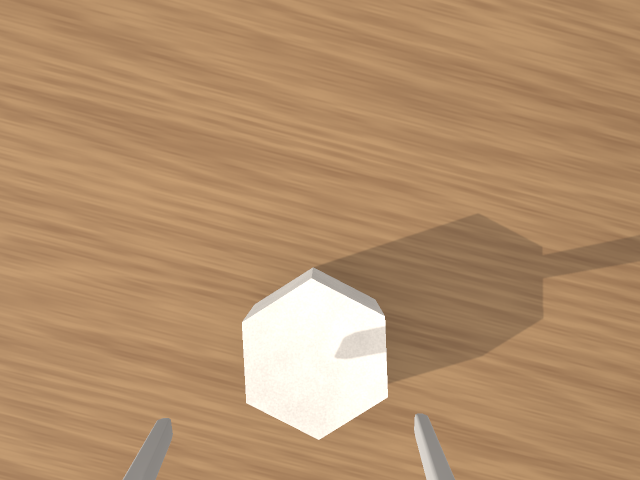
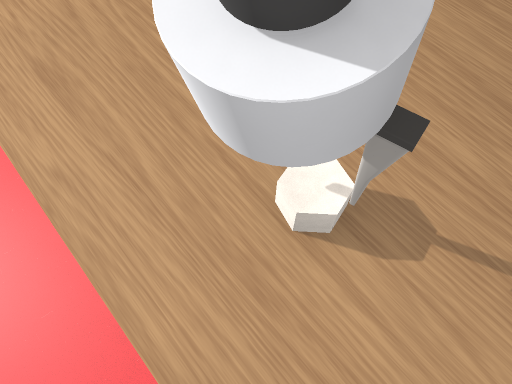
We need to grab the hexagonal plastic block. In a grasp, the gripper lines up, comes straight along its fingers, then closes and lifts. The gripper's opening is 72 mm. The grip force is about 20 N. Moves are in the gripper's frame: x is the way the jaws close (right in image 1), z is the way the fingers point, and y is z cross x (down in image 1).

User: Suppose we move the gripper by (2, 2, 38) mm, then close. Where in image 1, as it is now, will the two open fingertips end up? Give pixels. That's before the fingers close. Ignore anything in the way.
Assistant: (206, 360) and (399, 357)

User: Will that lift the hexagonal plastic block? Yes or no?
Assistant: Yes
